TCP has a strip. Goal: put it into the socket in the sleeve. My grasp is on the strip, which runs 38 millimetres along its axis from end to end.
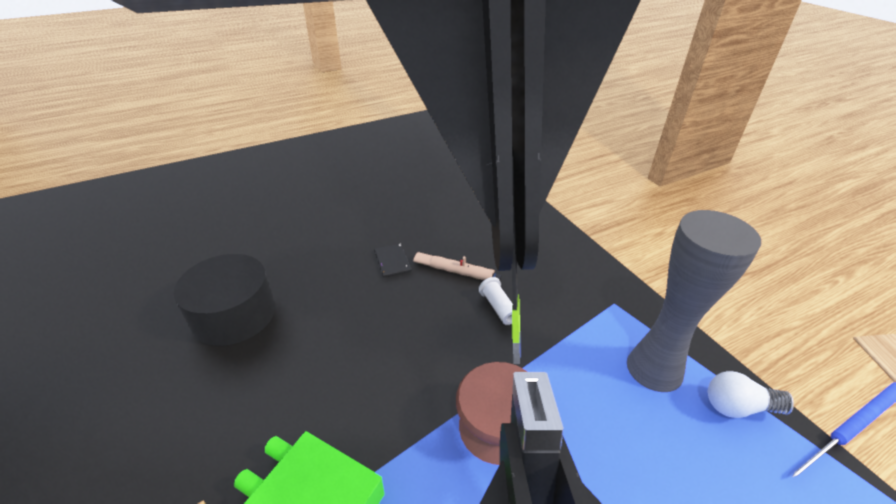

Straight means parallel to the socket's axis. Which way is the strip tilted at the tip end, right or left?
Right

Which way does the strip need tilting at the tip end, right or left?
Left

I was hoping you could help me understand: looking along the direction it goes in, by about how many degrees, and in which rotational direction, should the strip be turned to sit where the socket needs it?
9° counterclockwise

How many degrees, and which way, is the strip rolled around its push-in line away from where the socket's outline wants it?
9° clockwise.

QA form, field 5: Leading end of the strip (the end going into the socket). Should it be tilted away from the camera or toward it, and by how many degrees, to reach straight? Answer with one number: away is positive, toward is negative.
13°

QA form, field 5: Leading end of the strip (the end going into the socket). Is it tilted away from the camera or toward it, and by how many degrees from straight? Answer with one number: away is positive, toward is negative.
-13°

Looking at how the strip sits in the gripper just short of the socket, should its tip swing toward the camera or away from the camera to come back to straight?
Its tip should swing 13° away from the camera.

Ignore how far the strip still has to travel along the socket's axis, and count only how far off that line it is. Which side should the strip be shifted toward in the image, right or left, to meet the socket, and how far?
Right, 4.4 mm

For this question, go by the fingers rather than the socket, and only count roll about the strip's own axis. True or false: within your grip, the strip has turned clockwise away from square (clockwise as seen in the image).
True
